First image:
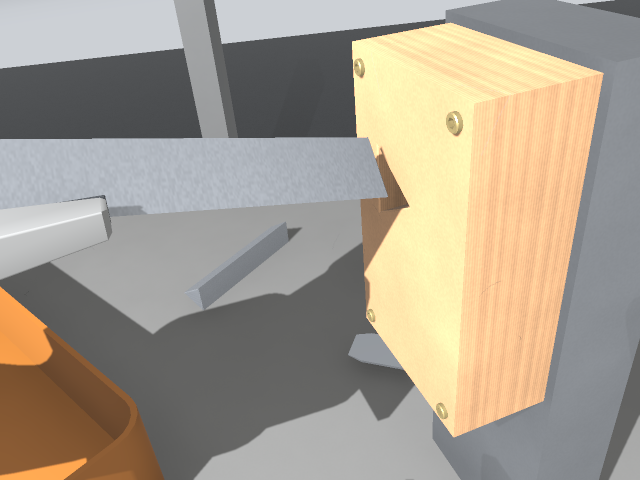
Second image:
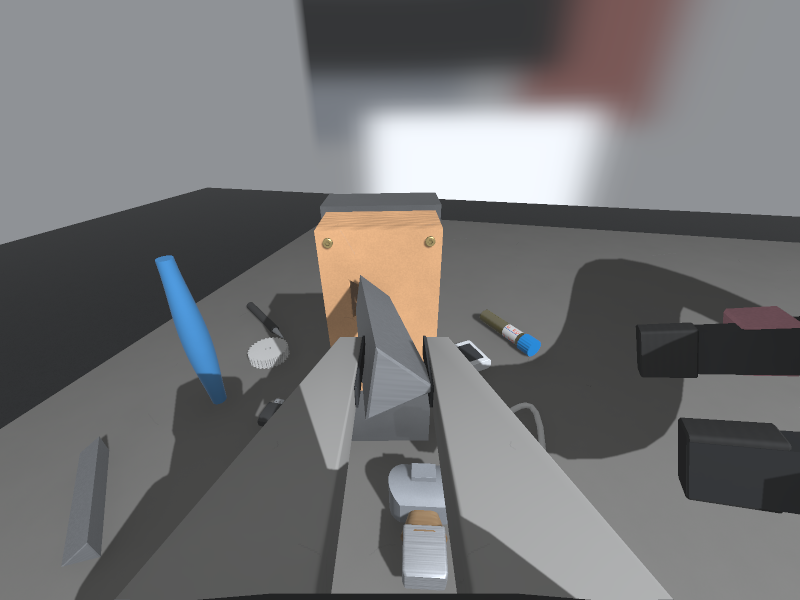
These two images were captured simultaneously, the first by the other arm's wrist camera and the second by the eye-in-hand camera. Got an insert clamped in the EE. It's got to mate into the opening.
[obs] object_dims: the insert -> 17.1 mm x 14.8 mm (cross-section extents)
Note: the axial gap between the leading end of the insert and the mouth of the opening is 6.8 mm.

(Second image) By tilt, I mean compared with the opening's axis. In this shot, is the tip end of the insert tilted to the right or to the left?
It's tilted to the left.

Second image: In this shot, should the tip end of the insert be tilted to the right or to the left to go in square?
It should be tilted to the right.

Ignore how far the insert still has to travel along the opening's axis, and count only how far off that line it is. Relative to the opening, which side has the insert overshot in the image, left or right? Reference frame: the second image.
Right

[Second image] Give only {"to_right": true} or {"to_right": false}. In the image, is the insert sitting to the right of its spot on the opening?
{"to_right": true}

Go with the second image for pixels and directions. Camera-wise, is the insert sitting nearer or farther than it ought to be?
nearer

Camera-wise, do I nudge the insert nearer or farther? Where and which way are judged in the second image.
farther

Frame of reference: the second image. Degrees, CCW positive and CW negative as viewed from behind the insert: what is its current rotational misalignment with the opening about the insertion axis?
-10°

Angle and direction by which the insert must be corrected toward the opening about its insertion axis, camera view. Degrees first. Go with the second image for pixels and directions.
10° counterclockwise

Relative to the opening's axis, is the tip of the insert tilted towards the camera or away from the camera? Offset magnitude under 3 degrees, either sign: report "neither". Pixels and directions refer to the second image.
Away
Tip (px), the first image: (369, 175)
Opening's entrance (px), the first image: (388, 188)
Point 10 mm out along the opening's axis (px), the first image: (354, 197)
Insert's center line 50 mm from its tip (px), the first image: (180, 184)
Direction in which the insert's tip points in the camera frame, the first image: [0.86, -0.09, 0.50]
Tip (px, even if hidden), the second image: (368, 293)
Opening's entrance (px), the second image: (363, 299)
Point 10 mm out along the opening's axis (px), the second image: (361, 310)
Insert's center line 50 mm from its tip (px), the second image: (377, 328)
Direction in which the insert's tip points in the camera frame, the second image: [-0.14, -0.25, 0.96]
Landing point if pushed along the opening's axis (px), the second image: (369, 286)
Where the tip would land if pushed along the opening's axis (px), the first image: (393, 169)
